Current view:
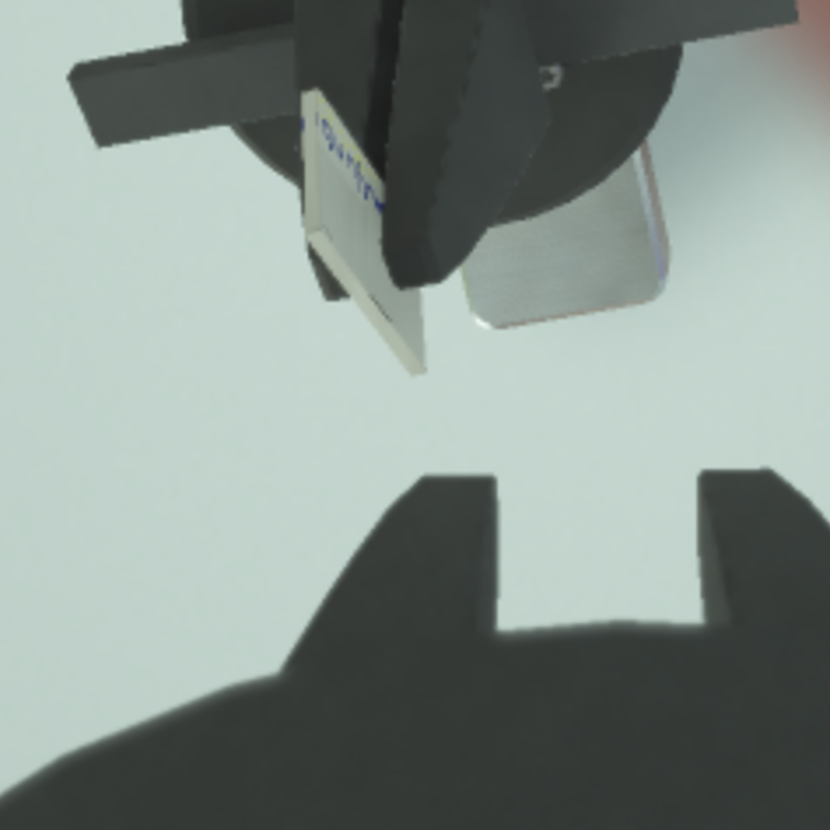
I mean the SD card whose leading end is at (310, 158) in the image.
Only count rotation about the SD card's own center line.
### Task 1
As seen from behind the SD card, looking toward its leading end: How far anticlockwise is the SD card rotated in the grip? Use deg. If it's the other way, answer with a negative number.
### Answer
-5.7
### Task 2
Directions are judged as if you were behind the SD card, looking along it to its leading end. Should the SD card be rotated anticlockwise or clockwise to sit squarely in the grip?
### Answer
anticlockwise
